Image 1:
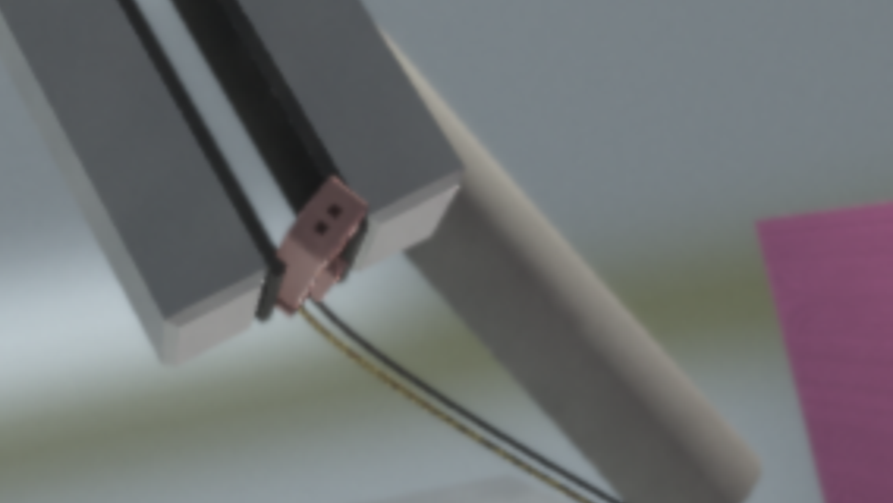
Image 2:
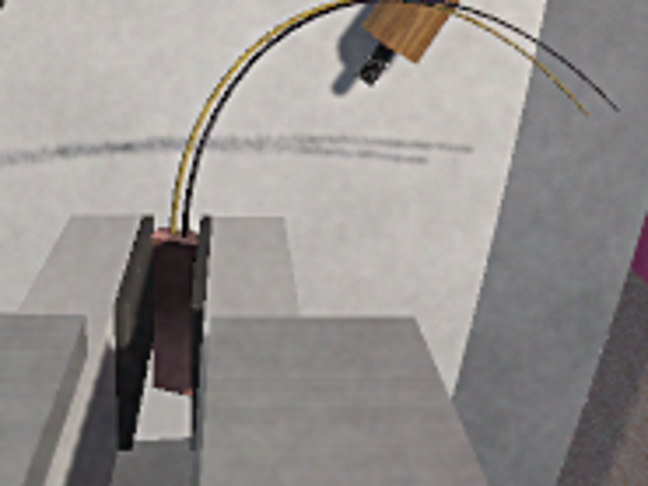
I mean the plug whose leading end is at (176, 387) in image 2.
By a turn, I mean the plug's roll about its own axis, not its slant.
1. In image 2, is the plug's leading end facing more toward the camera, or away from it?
Away

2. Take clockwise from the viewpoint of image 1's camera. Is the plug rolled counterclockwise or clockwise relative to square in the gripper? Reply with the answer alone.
Counterclockwise
